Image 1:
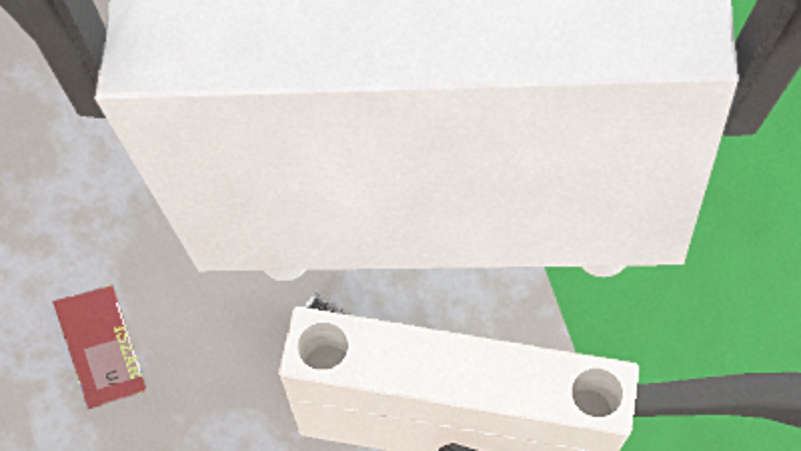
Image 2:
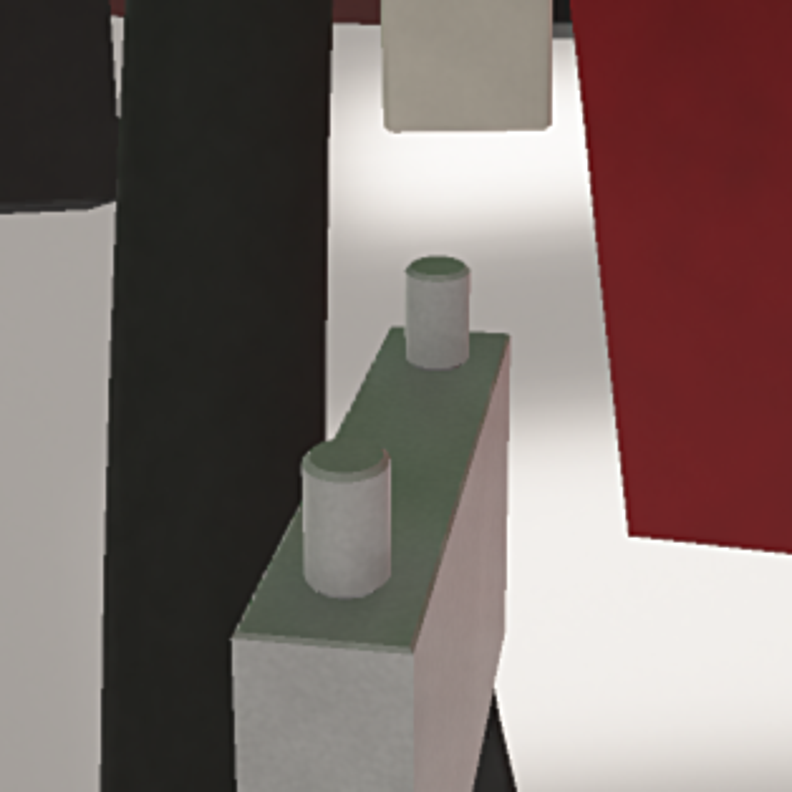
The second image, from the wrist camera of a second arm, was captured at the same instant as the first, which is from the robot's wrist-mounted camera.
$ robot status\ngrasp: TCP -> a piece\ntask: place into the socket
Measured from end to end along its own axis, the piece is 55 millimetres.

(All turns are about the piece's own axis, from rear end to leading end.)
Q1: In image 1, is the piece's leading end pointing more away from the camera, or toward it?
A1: away
